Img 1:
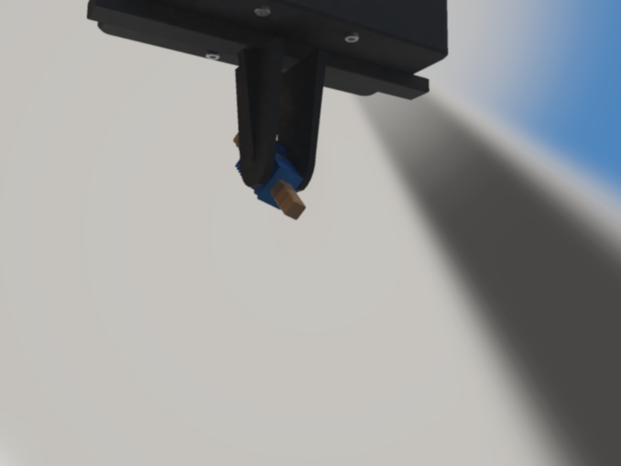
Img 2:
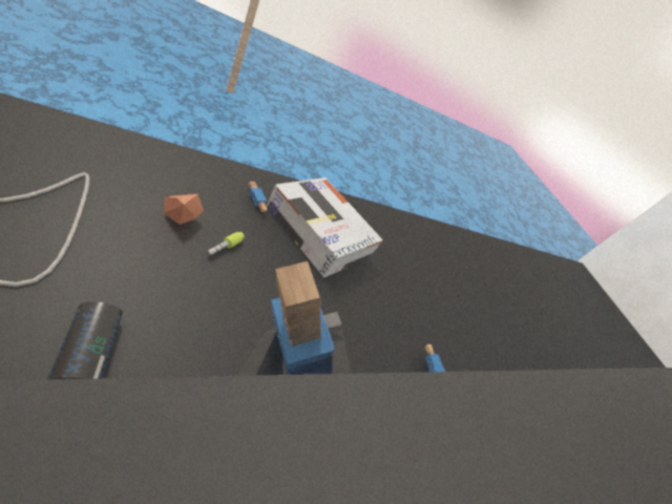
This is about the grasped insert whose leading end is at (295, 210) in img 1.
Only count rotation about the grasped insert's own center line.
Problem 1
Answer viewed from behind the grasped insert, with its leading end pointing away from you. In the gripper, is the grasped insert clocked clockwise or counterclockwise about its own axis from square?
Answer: counterclockwise
